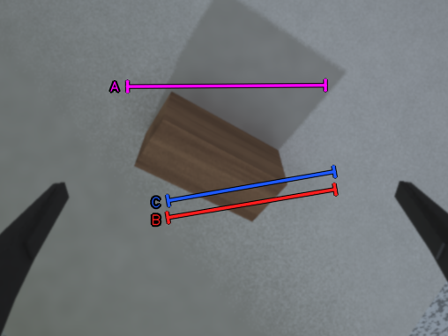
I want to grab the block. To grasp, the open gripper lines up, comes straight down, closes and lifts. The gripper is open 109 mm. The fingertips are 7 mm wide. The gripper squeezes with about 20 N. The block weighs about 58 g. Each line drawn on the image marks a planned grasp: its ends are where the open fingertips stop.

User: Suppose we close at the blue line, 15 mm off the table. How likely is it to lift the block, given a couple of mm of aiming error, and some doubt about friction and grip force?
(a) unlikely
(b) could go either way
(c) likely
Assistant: a
